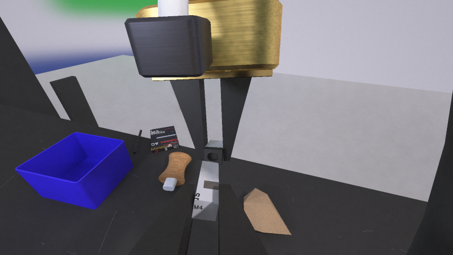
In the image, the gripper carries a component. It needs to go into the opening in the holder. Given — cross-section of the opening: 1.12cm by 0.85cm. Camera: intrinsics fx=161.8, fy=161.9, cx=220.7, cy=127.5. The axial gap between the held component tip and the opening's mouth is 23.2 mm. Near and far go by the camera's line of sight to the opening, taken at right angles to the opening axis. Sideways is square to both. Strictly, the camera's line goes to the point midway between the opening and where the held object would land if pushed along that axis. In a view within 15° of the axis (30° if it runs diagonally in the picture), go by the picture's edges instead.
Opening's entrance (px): (212, 156)
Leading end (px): (209, 165)
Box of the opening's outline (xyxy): [207, 152, 218, 161]
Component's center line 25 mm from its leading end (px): (207, 182)
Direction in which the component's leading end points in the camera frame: [-0.02, -0.25, 0.97]
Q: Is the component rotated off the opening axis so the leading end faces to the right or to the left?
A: Left
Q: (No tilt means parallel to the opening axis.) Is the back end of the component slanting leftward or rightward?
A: It slants rightward.
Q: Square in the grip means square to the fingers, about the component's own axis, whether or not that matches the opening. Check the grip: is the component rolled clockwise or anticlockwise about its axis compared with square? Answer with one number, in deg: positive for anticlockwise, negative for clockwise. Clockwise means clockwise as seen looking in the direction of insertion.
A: -9
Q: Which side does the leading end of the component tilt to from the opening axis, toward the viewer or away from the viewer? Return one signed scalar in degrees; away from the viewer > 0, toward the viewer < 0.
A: 0
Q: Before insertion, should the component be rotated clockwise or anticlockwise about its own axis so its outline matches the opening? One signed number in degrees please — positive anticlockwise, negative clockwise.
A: +9
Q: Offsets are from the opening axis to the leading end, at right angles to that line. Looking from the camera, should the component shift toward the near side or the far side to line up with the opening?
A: Far side
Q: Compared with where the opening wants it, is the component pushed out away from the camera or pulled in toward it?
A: Pulled in
